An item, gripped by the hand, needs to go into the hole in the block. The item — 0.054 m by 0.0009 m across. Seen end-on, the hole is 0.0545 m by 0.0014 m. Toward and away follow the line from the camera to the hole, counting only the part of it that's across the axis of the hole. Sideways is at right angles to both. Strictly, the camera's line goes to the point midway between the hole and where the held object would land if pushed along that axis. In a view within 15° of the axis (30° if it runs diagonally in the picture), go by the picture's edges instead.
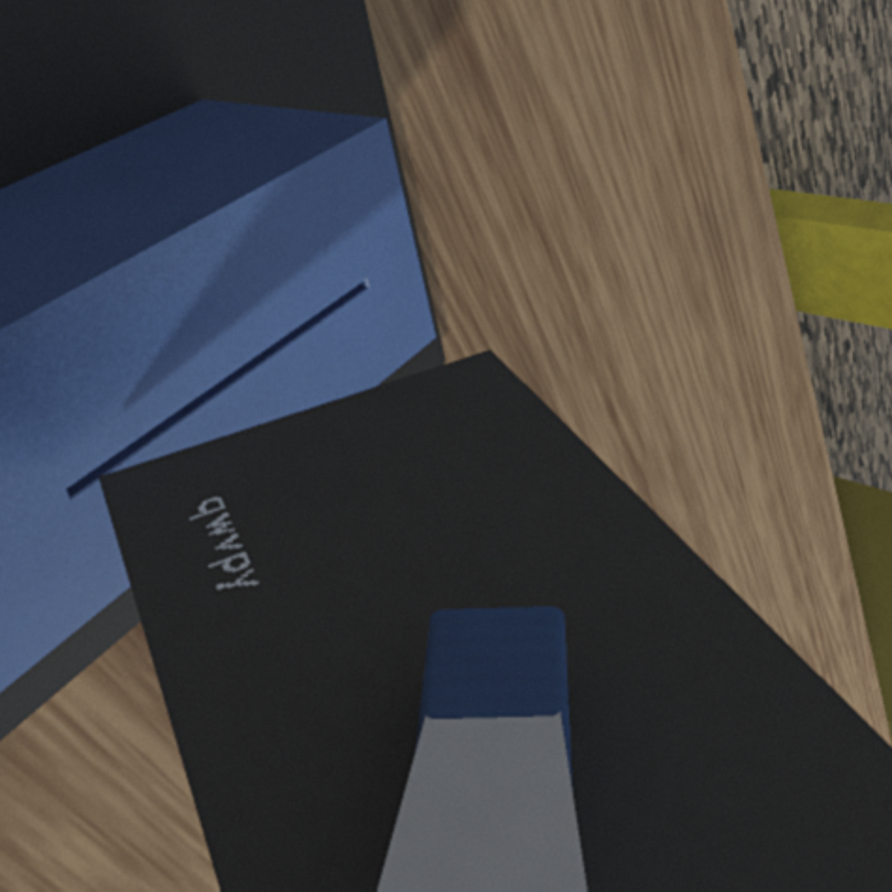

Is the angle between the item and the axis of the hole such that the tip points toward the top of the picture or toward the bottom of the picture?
Up
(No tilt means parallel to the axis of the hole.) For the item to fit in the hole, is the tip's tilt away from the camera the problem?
Yes
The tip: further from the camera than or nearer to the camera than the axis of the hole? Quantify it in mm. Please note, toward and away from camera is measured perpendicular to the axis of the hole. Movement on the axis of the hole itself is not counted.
Nearer, 0.2 mm
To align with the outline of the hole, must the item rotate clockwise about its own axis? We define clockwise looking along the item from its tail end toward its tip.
No
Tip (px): [311, 409]
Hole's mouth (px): [237, 375]
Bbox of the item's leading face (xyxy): [109, 351, 481, 477]
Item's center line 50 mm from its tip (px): [484, 676]
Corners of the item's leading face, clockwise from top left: [109, 471], [481, 351], [481, 356], [111, 477]
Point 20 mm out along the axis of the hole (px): [335, 407]
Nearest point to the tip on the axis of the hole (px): [315, 401]
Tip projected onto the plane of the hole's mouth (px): [233, 382]
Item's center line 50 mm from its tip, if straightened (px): [635, 520]
